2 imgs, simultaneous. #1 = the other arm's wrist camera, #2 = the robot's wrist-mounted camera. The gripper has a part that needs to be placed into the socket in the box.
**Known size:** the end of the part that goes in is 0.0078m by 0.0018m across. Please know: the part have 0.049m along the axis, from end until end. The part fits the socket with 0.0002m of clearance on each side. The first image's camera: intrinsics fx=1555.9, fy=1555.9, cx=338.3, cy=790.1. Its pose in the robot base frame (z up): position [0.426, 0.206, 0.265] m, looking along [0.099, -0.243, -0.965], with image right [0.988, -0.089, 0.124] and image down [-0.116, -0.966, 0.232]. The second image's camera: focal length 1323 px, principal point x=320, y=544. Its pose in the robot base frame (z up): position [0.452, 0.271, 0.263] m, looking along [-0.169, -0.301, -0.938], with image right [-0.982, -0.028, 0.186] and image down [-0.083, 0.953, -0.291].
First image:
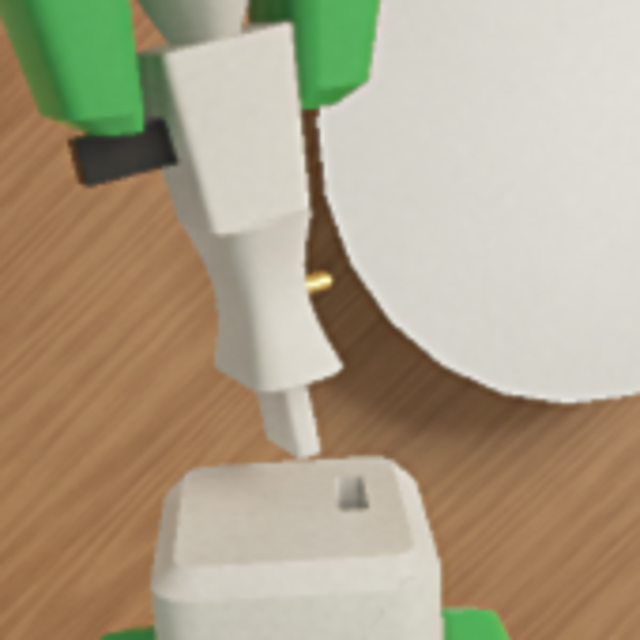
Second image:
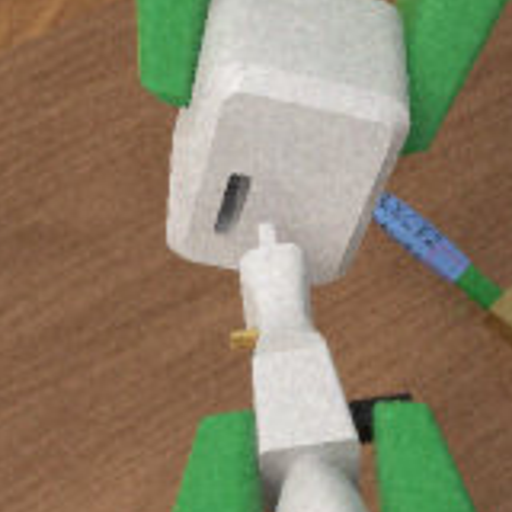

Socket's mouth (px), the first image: x=350, y=492
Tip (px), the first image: x=293, y=445
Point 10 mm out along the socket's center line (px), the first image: x=345, y=358
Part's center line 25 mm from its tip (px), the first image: x=214, y=86
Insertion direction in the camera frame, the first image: [0.05, 0.88, 0.48]
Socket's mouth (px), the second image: x=232, y=205
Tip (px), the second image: x=268, y=248
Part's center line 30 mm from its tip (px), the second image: x=315, y=499
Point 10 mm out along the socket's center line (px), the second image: x=230, y=279
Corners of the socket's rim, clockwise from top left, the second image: x=230, y=172, x=253, y=177, x=234, y=236, x=212, y=232
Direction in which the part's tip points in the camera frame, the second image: [-0.16, -0.85, 0.50]
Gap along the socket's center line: 3.4 mm
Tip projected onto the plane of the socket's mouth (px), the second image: x=268, y=224
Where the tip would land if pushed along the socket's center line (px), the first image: x=295, y=489
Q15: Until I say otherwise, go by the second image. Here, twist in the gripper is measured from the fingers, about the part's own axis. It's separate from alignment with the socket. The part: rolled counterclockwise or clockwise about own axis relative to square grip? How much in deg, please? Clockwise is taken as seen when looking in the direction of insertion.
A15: 0 degrees
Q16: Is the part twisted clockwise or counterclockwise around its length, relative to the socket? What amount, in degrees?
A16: Counterclockwise, 18 degrees
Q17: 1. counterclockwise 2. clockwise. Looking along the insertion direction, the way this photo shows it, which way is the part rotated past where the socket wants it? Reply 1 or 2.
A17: 1
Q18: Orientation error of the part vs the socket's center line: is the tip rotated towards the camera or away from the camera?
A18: Towards
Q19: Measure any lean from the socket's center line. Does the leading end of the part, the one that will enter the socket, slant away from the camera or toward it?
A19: toward
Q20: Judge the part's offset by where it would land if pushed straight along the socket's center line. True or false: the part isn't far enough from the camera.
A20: False
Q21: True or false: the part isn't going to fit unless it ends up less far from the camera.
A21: True
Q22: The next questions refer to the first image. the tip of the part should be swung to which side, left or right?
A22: left
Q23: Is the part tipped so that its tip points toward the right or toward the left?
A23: Its tip points toward the right.
